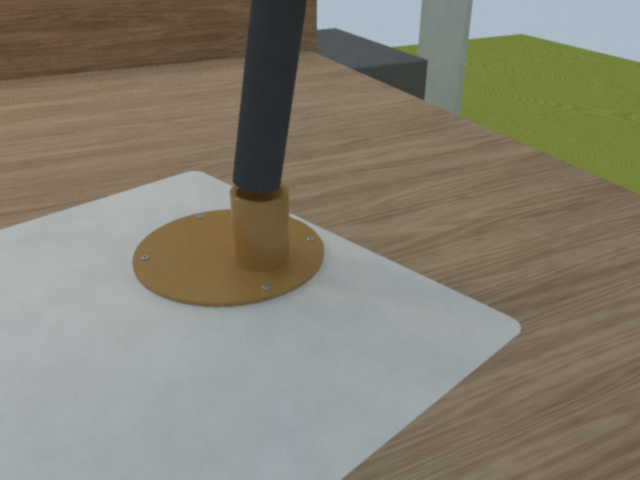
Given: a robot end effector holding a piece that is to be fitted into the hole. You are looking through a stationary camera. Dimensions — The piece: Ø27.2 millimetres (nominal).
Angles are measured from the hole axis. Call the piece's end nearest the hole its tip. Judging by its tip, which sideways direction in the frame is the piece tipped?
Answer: Left
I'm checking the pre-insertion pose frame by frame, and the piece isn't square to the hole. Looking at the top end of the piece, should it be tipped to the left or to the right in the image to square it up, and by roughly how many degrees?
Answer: To the left, about 9°
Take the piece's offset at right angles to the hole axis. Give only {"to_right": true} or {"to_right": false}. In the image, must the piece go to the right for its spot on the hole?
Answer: {"to_right": true}
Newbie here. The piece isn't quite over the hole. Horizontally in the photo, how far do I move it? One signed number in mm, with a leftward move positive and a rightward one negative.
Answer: -1 mm
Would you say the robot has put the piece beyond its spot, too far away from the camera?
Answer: No
